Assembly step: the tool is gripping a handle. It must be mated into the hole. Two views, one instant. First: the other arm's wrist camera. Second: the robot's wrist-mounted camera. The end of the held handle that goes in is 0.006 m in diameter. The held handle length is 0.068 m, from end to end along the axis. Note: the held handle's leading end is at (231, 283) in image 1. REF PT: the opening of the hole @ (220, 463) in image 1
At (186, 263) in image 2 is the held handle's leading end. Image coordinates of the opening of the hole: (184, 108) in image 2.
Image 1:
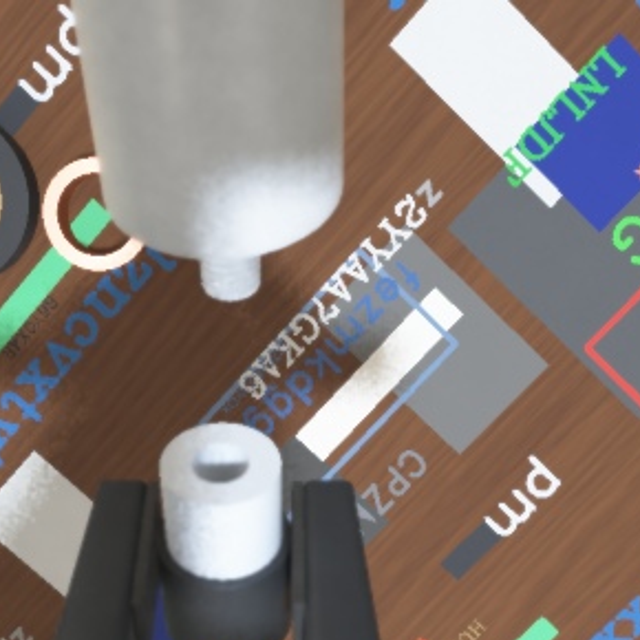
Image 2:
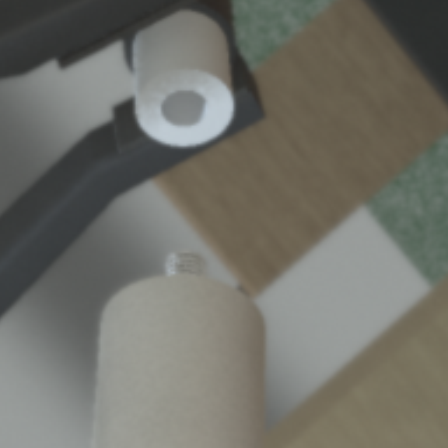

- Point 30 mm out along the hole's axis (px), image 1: (208, 247)
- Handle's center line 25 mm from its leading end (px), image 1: (212, 48)
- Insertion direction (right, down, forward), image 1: [0.00, 0.67, 0.74]
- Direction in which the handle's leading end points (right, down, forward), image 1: [0.03, 0.61, 0.79]
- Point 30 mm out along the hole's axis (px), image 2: (195, 262)
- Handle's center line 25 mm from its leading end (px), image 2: (180, 409)
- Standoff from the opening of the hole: 27.4 mm
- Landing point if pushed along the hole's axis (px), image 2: (176, 125)
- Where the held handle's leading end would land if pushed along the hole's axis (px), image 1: (239, 477)
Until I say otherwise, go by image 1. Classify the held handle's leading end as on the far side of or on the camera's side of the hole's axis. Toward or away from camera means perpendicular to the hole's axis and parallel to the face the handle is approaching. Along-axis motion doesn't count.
Camera's side
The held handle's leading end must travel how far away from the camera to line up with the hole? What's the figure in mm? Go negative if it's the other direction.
2.6
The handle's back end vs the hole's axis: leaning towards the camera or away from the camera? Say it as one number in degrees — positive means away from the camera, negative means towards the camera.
-4
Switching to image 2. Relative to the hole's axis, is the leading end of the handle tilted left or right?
Right
